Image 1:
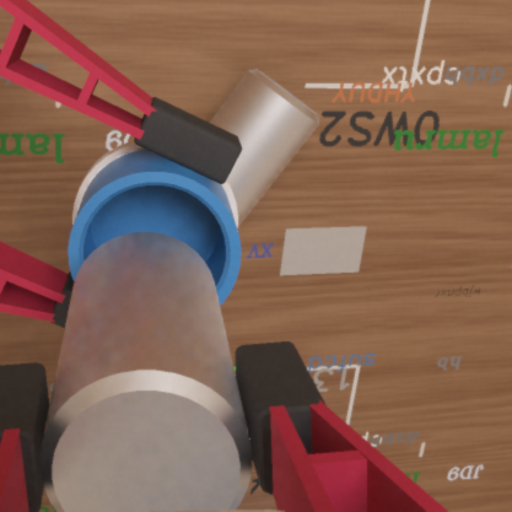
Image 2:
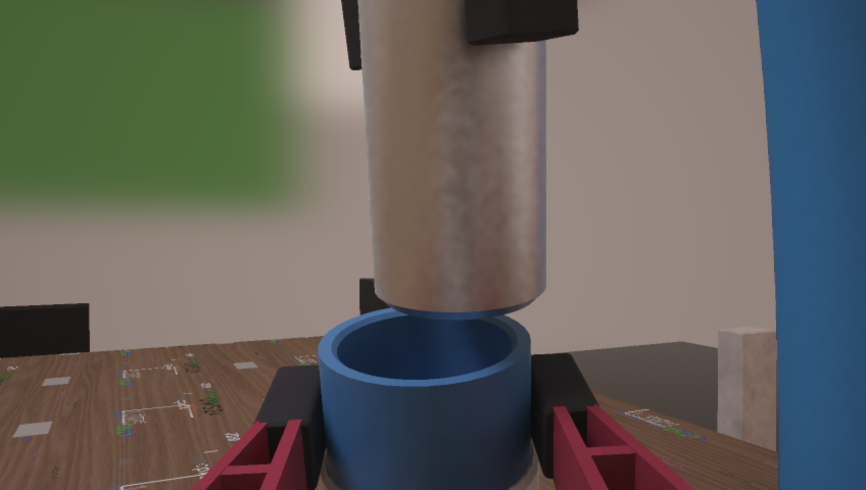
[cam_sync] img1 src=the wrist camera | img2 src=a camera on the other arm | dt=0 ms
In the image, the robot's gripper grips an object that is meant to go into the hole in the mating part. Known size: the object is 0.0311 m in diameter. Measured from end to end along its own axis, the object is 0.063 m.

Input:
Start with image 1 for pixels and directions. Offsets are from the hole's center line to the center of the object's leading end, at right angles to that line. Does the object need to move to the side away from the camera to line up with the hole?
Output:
No
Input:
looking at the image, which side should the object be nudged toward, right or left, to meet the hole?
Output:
right
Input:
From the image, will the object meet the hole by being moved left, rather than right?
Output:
No
